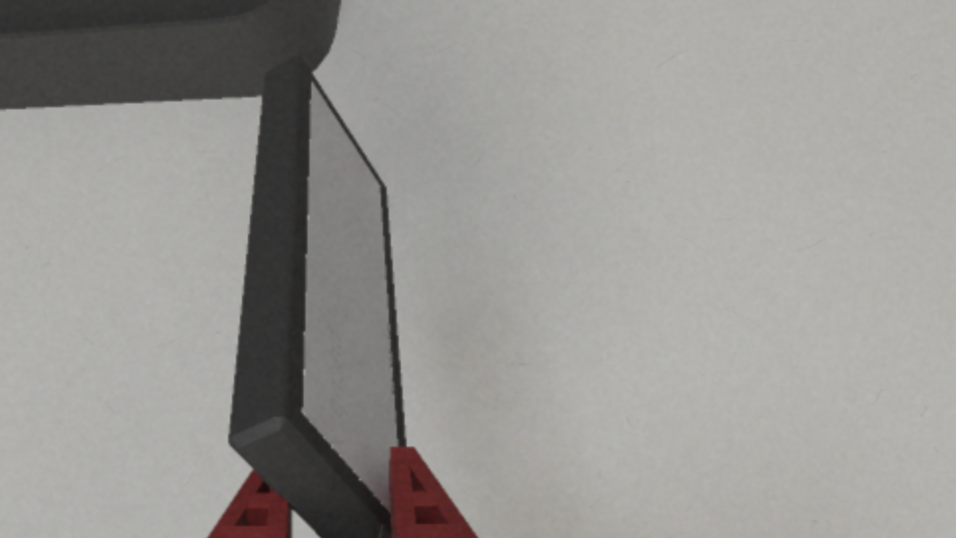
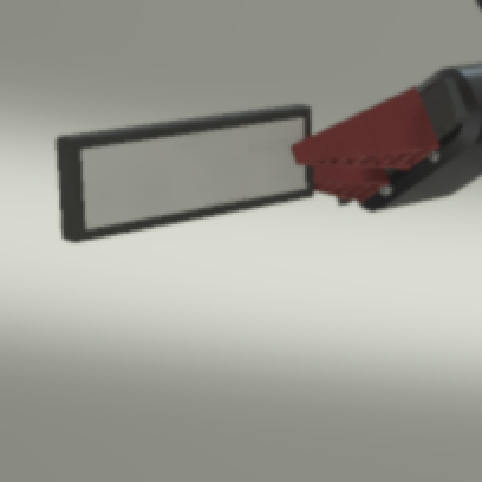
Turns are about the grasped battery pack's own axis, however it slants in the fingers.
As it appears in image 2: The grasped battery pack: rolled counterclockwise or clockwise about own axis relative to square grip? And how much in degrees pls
Clockwise, 30°
